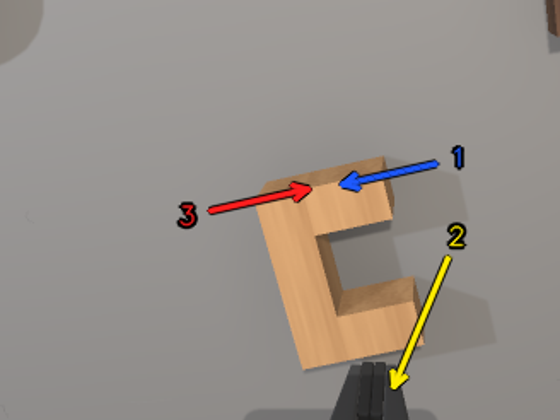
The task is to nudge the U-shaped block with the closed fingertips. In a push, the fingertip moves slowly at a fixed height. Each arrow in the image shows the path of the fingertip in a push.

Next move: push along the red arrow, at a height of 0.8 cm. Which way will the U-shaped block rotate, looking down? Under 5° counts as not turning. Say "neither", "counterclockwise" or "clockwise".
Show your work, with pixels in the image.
The push goes from (210, 210) to (307, 189).
In the image, it goes mostly right.
The center of mass is at (334, 263). Projected to the push's height, it's at (335, 258).
The push's line passes above the center of mass.
Pushing right, above the center of mass, turns it clockwise.
Answer: clockwise
